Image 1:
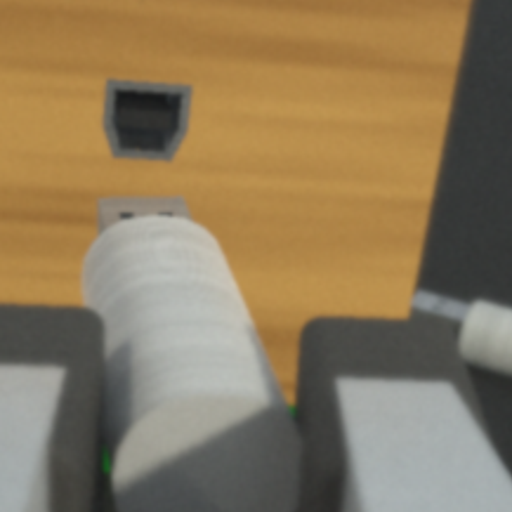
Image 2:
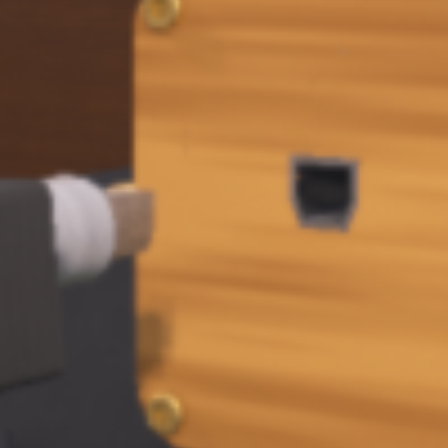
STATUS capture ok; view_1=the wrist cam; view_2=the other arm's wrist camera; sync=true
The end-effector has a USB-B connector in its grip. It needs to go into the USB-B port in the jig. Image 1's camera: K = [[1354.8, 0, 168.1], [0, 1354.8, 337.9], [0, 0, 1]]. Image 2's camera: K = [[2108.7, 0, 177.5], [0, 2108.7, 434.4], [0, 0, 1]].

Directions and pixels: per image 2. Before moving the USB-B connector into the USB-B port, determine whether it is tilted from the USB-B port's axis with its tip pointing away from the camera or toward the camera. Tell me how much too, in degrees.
2° away
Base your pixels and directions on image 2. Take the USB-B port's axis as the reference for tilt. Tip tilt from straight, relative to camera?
2° away from the camera.
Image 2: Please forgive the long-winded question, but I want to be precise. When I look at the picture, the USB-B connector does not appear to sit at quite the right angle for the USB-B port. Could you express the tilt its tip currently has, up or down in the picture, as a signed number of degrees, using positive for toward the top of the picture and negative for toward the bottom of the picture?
-2°
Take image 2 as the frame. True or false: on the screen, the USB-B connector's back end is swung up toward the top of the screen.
True
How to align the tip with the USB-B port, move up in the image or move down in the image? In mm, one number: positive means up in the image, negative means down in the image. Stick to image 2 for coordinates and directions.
-2.8
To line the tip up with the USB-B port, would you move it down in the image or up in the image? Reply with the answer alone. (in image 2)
down
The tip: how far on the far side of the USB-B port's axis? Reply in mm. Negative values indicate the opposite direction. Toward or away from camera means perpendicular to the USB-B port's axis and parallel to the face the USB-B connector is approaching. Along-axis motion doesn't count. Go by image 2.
3.2
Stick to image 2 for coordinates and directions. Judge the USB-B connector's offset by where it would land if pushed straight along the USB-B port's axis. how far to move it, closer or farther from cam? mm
closer, 3.2 mm
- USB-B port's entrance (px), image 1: [145, 121]
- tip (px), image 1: [139, 232]
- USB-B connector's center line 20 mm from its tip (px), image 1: [163, 314]
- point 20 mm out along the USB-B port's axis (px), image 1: [159, 176]
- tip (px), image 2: [127, 220]
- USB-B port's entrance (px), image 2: [323, 193]
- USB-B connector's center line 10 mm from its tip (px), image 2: [80, 228]
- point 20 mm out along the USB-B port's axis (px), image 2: [247, 213]
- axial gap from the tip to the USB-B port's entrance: 41.2 mm
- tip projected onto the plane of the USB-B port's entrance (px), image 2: [298, 178]
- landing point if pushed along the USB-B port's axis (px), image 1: [115, 104]
